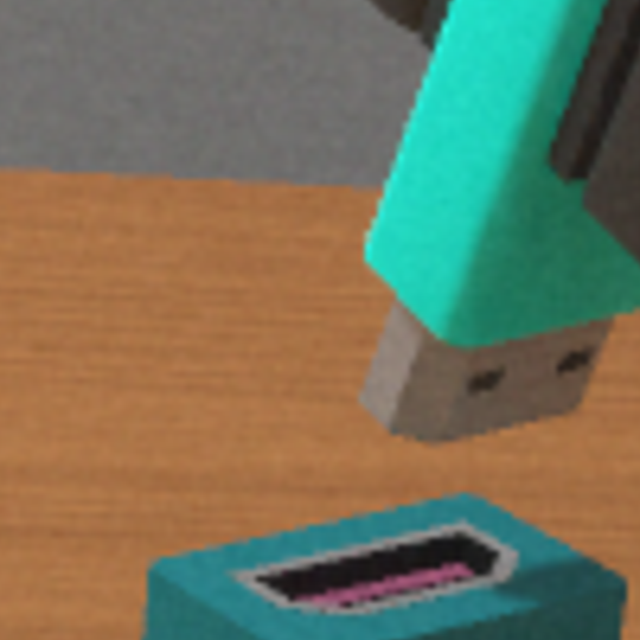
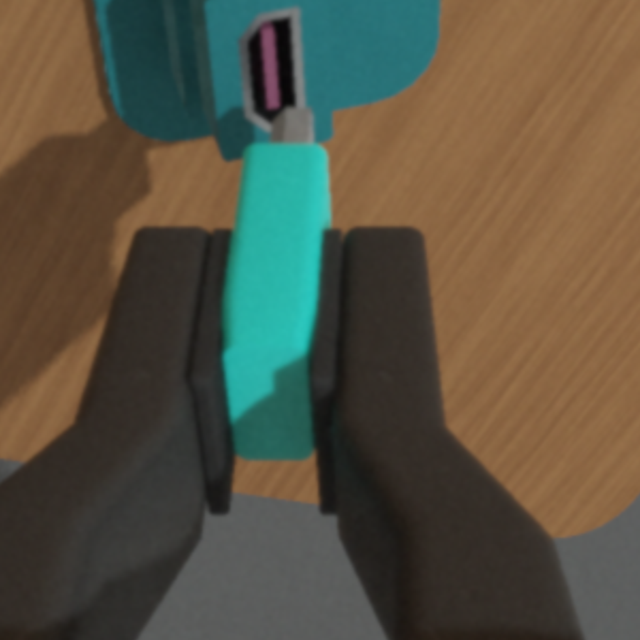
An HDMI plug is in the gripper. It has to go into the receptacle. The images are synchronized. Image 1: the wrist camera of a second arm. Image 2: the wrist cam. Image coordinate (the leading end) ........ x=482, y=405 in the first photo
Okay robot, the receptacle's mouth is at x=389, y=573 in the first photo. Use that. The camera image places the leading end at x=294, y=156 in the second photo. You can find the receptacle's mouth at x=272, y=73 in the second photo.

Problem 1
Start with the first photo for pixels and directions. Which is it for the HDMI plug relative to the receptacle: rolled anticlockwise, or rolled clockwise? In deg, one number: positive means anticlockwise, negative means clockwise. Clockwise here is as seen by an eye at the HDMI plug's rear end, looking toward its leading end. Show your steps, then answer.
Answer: Across its leading end, its midline runs from x=457, y=380 to x=506, y=431
Matched to the receptacle, that would run from x=457, y=380 to x=506, y=431
So it's rolled about 0°
Answer: 0
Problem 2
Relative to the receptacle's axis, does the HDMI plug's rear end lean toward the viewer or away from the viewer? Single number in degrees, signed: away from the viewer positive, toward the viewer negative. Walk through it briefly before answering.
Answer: If it were straight, the HDMI plug would be seen about 69° from end-on
It's seen about 54° from end-on
Its rear end leans 69 - 54 = 15° toward the viewer, so its leading end points away from the viewer
Answer: -15
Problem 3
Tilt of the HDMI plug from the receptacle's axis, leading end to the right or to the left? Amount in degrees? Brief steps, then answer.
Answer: Leading end at x=482, y=405
10 mm back along its center line: x=537, y=262
If it were straight, that would be at x=503, y=232
The difference has a component of 37.0 px to the right
At about 19.17 px/mm, that's 37.0 / 19.17 = 1.9 mm
Its rear end leans asin(1.9 / 10) = 11° that way, so its leading end points to the left
Answer: Left, 11°
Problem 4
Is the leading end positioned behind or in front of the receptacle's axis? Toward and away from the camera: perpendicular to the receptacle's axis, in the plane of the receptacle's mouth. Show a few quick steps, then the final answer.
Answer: The first photo: leading end at x=482, y=405, receptacle at x=389, y=573
The second photo: leading end at x=294, y=156, receptacle at x=272, y=73
Let g be the gap along the axis, d the offset away from the first photo's camera, and s the offset to the right in the first photo
s ≈ 3.9 mm
In the first photo it looks 9.6 mm out along the axis: 0.92 g + 0.4 d = 9.6
In the second photo it looks -1.5 mm across the axis (right is positive): 0.53 d - 0.85 s = -1.5
Solving: g = 8.9 mm, d = 3.4 mm
Answer: Behind
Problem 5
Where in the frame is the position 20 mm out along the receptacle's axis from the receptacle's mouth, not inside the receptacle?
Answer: x=429, y=228
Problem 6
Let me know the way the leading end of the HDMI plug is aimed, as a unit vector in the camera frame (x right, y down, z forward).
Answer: [-0.18, 0.77, 0.61]
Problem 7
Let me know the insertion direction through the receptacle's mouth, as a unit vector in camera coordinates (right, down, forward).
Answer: [-0.04, 0.93, 0.36]
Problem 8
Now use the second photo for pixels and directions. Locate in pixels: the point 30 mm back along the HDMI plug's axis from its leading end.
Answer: x=276, y=342
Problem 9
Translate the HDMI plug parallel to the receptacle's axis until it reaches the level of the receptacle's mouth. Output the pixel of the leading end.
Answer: x=274, y=109
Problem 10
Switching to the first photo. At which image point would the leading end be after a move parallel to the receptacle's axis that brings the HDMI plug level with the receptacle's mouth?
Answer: x=463, y=556
